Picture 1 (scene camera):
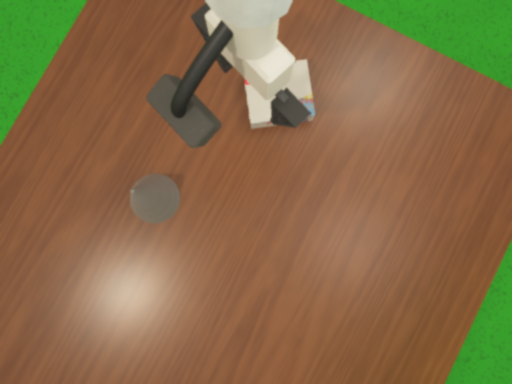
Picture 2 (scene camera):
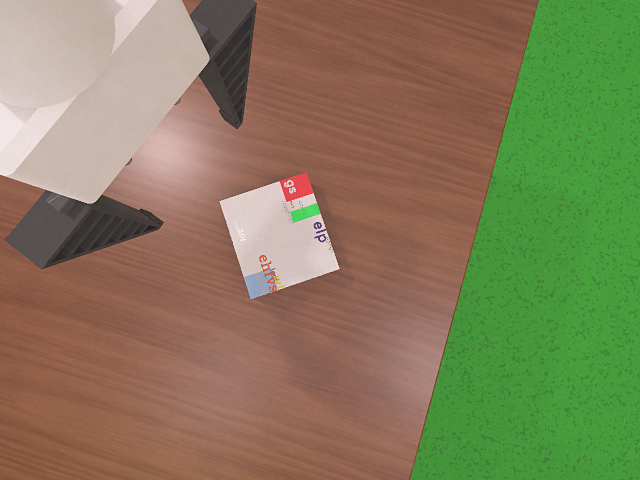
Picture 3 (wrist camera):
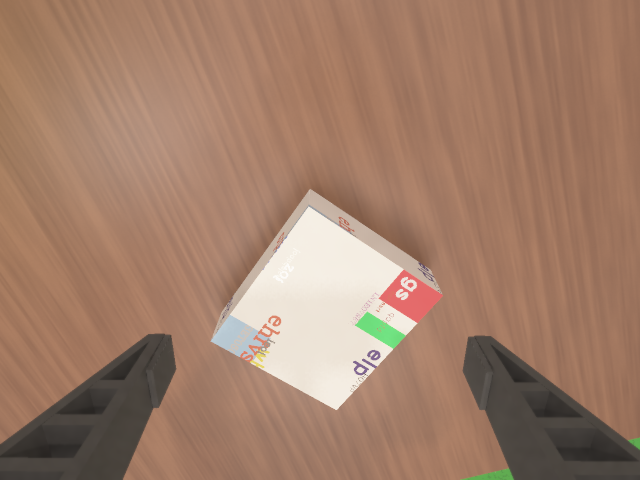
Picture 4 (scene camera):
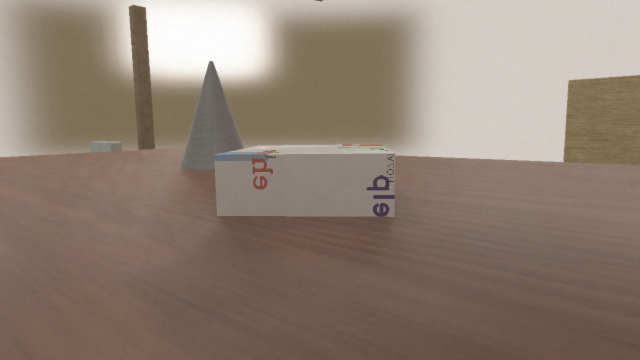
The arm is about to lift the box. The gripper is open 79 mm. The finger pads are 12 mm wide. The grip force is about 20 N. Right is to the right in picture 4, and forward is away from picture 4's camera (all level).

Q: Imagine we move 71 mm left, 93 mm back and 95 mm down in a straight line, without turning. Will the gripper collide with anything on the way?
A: No
